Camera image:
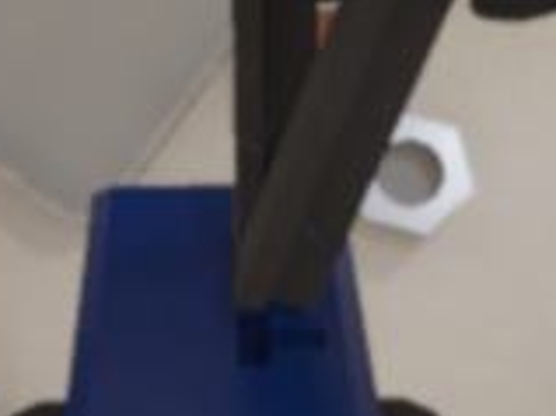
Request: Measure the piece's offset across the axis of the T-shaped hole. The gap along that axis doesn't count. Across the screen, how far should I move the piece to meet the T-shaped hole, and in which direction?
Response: 0.6 mm to the right
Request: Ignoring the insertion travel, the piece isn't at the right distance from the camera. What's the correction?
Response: Bring it closer to the camera.
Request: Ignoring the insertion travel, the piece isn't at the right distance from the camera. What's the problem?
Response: It's too far from the camera.
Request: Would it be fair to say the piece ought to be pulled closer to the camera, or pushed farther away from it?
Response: pulled
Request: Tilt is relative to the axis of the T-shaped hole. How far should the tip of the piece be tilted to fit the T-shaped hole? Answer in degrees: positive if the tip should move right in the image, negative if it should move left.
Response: +19°
